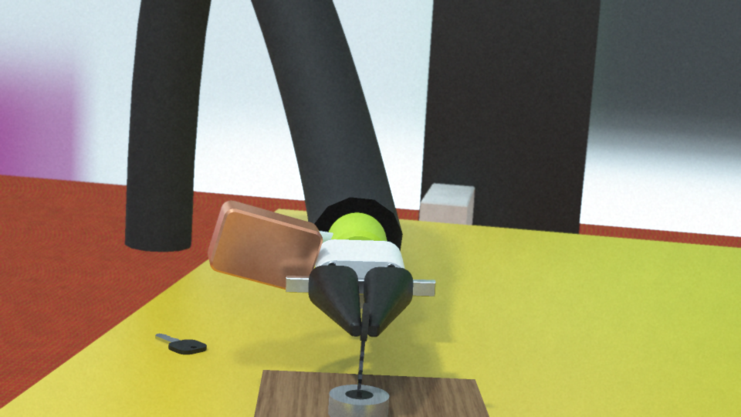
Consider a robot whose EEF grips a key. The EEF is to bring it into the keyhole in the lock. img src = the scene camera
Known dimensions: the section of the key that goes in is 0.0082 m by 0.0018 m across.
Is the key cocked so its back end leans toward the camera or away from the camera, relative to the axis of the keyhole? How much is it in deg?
Away, 16°
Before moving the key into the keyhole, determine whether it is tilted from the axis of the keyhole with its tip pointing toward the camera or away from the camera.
Toward
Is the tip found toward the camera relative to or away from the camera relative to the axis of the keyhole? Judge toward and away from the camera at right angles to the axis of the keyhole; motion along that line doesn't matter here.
Away
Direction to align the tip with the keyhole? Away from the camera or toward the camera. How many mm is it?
Toward, 2 mm
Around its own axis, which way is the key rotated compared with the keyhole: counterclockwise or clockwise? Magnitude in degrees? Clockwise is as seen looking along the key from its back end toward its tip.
Can't tell exactly from this view: somewhere between 11° clockwise and 18° counterclockwise. I'd look again from closer, or from another side.
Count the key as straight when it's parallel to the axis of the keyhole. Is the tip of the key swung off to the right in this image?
No.
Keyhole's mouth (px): (359, 394)
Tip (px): (358, 389)
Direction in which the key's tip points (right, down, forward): [-0.09, 0.99, -0.10]
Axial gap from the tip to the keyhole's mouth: 2 mm
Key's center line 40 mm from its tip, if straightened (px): (363, 312)
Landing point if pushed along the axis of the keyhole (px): (358, 392)
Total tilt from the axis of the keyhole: 16°
